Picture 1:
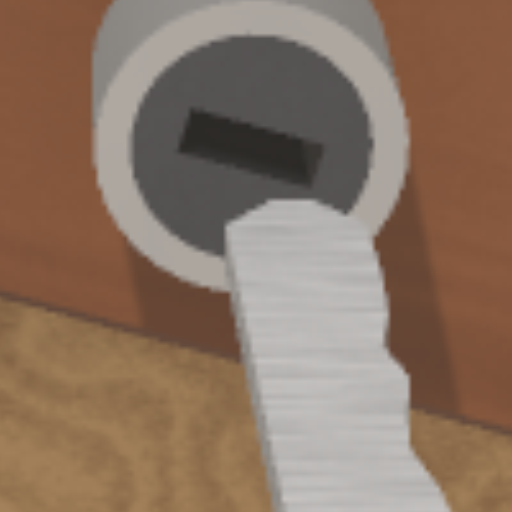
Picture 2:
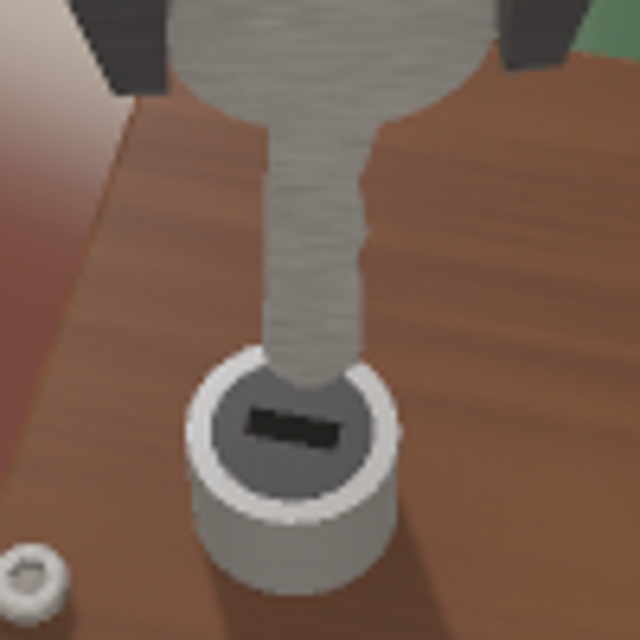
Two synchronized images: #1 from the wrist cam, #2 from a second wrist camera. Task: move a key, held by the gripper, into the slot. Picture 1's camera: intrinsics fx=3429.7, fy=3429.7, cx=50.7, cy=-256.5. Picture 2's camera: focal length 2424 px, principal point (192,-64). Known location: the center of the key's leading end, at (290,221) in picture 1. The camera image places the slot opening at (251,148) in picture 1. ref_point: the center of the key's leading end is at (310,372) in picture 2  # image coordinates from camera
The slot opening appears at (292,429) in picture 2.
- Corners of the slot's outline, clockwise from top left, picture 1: (191,107), (326,144), (311,188), (176,151)
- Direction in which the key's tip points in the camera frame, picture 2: [0.01, 0.68, 0.74]
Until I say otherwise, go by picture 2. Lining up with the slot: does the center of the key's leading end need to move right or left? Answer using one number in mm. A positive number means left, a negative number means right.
1.6
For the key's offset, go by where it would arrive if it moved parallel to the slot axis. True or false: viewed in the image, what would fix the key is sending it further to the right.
False
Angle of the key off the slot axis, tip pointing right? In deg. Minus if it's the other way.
-2
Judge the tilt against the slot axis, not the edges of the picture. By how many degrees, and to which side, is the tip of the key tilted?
2° to the left
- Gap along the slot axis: 8.9 mm
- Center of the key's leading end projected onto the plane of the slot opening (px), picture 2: (312,433)
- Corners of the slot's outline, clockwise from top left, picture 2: (249,406), (342,423), (335,452), (242,434)
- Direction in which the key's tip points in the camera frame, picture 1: [-0.04, -0.30, 0.95]
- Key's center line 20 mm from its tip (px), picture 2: (318,225)
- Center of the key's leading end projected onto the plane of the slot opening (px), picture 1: (280,157)
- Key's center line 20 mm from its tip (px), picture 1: (335,400)
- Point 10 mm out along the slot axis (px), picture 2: (289,360)
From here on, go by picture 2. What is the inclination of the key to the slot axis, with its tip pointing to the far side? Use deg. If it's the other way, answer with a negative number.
1
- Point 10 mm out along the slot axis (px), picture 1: (262,220)
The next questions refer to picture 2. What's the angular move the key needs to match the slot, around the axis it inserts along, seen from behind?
16 degrees clockwise
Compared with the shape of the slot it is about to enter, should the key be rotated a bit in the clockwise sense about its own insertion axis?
Yes
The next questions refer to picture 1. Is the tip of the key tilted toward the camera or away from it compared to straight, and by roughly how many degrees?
Toward the camera, 2°
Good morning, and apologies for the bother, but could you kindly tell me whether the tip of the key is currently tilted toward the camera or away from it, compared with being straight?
Toward
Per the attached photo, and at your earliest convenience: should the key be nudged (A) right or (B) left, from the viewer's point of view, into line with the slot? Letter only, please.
B
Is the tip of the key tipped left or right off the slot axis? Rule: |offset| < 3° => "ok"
ok
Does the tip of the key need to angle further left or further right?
Further right
